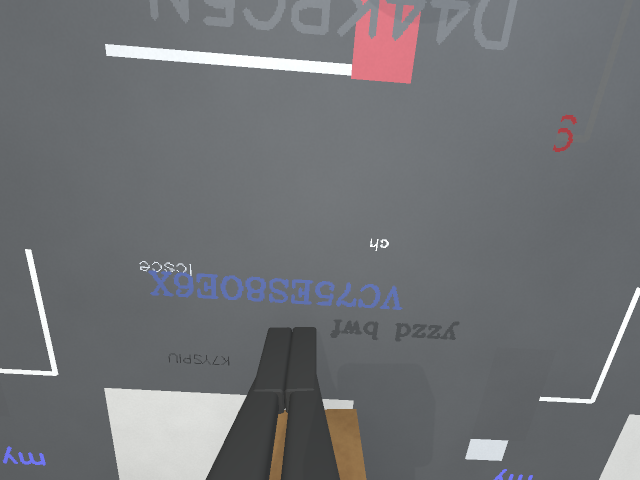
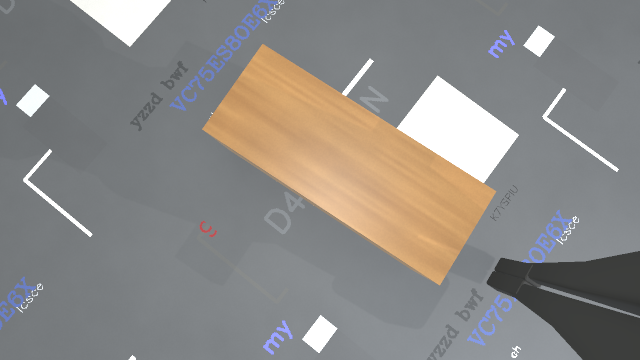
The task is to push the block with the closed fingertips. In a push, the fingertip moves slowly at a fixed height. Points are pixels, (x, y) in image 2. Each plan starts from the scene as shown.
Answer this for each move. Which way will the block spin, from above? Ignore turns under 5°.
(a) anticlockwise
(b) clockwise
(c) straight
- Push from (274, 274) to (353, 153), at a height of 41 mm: c
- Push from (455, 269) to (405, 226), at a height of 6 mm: c
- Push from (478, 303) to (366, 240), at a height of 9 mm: b
